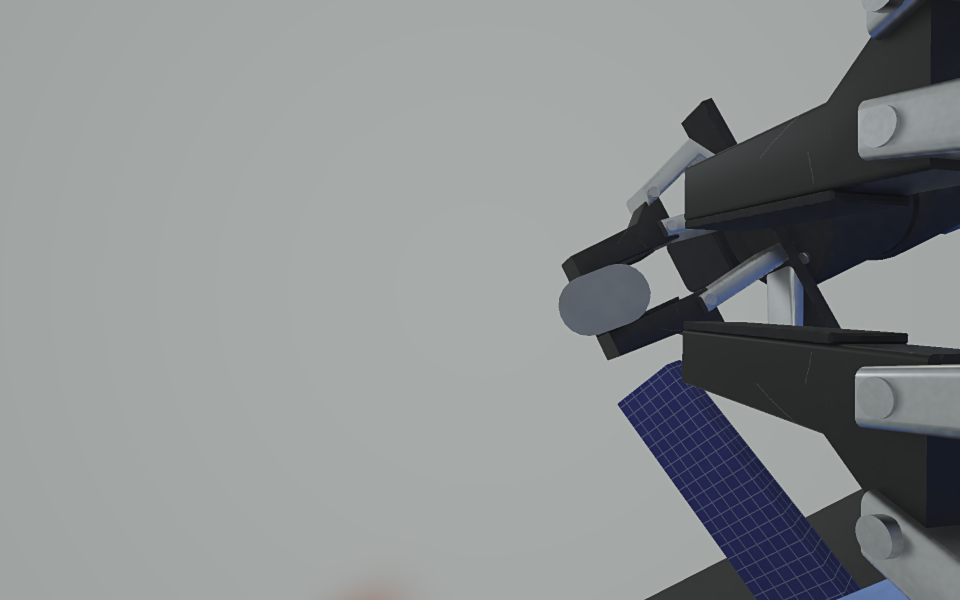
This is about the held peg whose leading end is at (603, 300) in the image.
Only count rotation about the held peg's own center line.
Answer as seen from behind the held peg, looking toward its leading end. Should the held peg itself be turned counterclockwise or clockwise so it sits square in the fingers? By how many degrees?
Clockwise, 5 degrees
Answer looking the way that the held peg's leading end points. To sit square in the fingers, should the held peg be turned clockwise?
Yes
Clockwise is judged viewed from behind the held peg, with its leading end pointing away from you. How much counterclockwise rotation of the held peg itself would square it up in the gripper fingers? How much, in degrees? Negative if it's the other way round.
-5
